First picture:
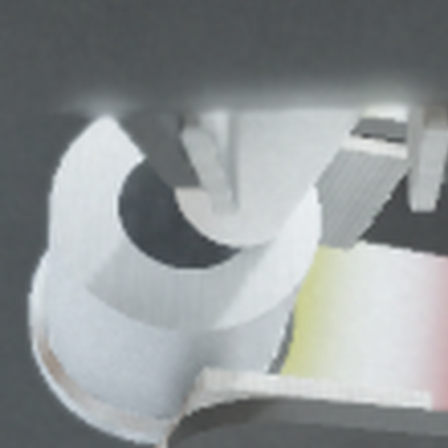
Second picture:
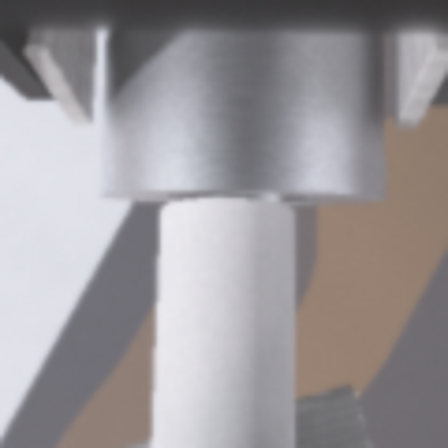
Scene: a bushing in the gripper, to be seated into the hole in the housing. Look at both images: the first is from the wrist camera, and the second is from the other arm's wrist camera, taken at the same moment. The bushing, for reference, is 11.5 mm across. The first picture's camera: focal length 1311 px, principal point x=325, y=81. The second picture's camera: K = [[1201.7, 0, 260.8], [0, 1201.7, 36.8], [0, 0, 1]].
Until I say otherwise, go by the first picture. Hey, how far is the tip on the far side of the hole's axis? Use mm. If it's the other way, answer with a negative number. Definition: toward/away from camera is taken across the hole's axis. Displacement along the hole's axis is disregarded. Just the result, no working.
1.9
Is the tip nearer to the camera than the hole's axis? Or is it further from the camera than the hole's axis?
further
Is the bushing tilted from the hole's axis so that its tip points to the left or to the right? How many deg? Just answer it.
9 deg left
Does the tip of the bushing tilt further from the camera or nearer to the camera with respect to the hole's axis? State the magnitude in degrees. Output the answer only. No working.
2 deg nearer
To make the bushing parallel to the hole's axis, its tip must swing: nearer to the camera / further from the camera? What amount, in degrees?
2 deg further
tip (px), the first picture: x=233, y=192
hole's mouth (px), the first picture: x=188, y=206
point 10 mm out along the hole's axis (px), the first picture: x=201, y=150
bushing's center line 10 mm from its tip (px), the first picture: x=267, y=138
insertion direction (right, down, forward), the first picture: [-0.20, 0.57, 0.80]
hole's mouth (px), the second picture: x=242, y=198
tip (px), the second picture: x=228, y=212
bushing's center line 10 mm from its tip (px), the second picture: x=225, y=330
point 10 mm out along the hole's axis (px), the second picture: x=241, y=312
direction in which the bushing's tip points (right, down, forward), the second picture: [0.01, -0.94, 0.34]
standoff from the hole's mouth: 1.4 mm
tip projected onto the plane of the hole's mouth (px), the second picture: x=228, y=195
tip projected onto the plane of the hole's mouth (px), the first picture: x=231, y=199
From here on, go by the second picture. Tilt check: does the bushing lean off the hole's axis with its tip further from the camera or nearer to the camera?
further
